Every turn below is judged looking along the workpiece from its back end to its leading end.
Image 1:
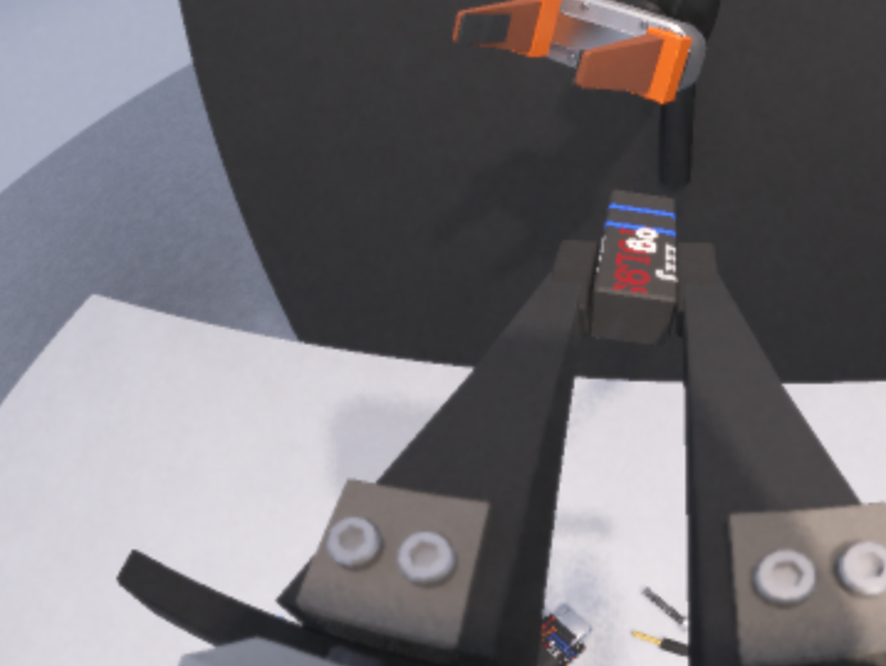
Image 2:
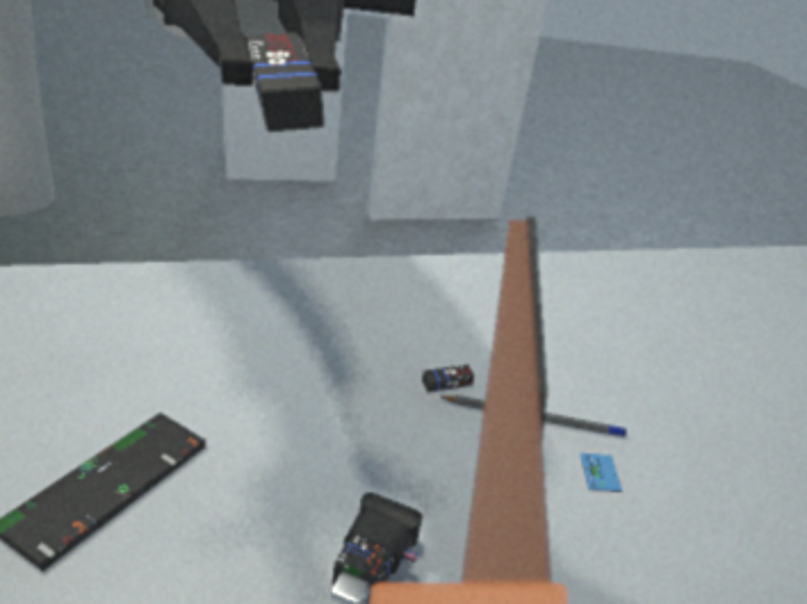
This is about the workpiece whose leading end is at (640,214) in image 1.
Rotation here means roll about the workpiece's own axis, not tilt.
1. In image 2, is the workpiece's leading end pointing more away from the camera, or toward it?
toward
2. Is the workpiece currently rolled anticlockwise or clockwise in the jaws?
clockwise
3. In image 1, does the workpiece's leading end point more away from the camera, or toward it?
away
